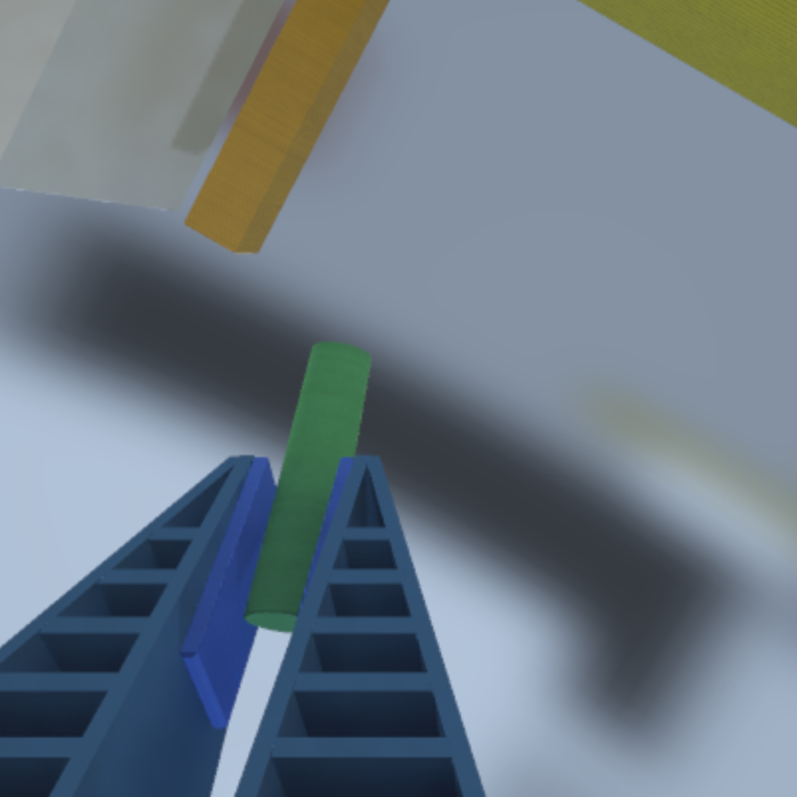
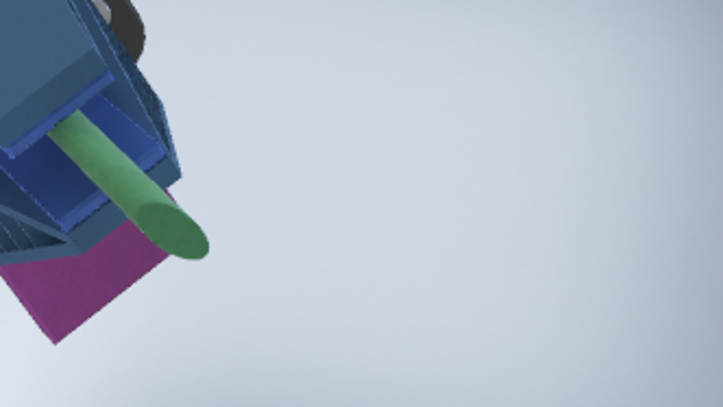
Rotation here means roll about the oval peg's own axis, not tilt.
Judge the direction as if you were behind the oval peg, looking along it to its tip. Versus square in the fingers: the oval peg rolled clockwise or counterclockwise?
Clockwise
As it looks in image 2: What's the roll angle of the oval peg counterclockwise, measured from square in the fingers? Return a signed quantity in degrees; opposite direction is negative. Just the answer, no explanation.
18
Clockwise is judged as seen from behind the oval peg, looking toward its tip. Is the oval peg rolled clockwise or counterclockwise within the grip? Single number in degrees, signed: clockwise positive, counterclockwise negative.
18
